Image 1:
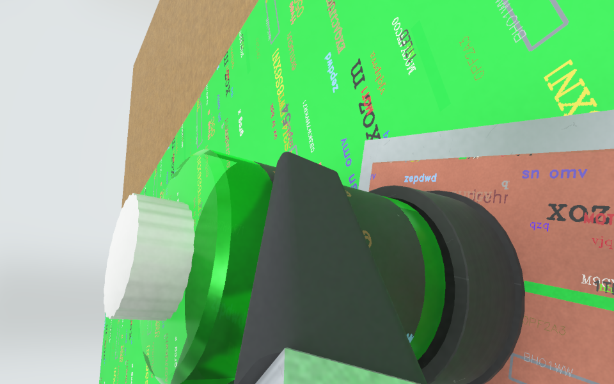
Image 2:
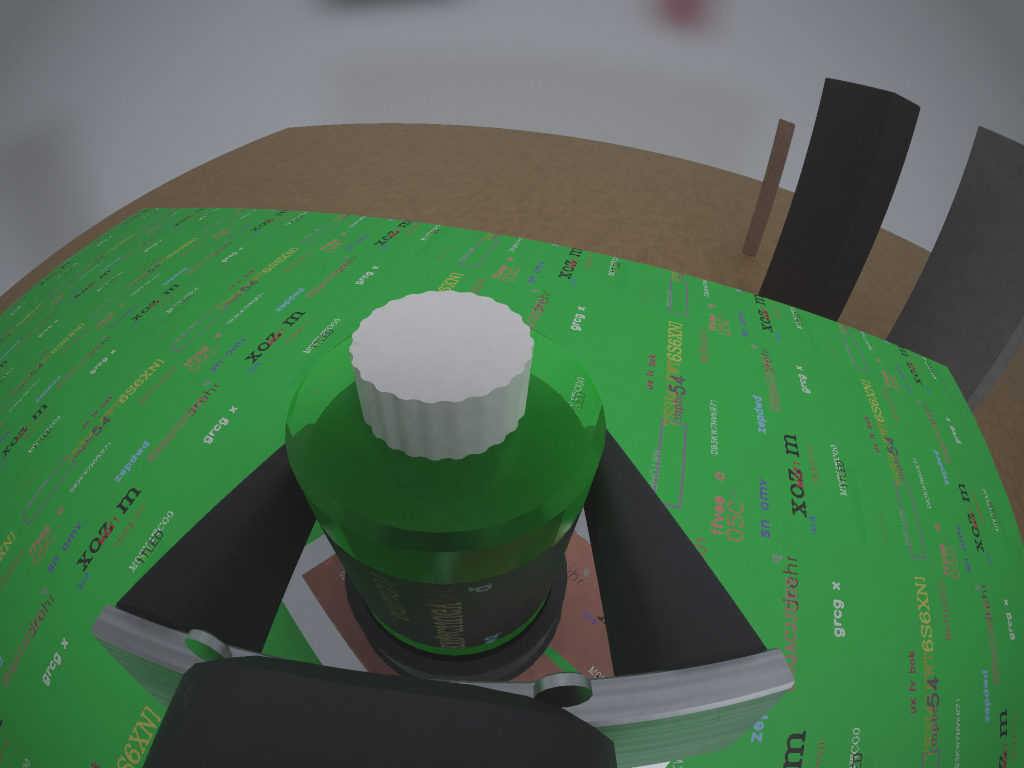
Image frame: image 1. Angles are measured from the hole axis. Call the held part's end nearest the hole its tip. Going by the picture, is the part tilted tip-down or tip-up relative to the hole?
tip-down
